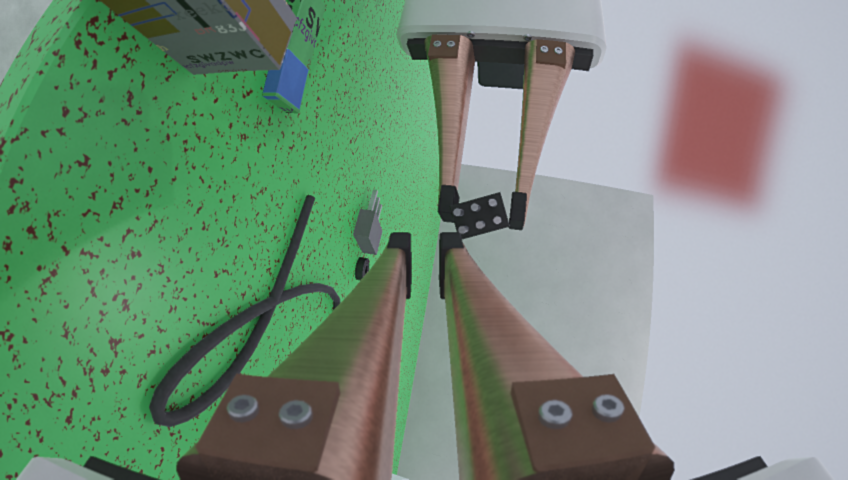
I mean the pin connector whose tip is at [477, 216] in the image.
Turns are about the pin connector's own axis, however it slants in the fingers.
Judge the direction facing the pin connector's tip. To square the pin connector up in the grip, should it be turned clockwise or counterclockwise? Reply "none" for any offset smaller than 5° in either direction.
Clockwise
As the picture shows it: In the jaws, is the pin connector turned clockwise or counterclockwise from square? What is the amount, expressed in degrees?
Counterclockwise, 21°
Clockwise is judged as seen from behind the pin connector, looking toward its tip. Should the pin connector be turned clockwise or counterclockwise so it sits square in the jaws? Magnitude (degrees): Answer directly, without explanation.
Counterclockwise, 21°
